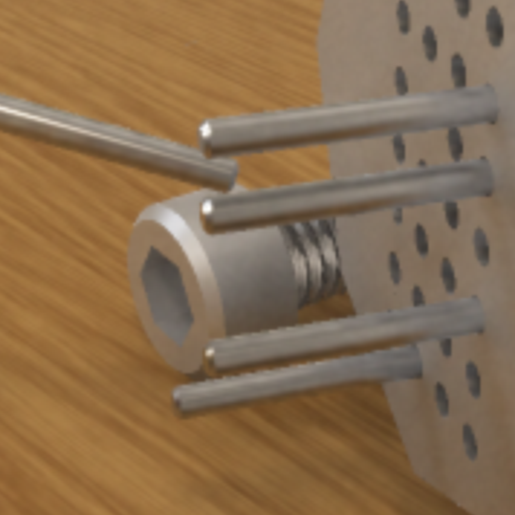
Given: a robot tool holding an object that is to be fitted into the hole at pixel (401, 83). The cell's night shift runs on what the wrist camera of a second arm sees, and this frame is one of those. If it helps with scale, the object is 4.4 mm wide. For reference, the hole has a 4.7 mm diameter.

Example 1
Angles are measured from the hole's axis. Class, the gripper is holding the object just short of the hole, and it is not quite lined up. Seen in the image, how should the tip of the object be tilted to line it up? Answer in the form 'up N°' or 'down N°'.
up 23°
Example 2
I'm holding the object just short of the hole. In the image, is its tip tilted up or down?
Down
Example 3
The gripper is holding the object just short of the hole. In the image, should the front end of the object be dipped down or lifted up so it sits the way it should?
up
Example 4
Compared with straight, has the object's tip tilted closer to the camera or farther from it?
Closer to the camera.
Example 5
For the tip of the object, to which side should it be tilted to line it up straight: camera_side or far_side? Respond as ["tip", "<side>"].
["tip", "far_side"]
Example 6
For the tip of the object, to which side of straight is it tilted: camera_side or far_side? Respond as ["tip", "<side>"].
["tip", "camera_side"]
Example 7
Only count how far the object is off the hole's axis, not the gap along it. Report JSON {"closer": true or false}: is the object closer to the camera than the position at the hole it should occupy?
{"closer": true}
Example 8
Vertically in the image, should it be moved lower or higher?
Higher
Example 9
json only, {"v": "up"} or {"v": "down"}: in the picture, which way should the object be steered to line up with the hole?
{"v": "up"}
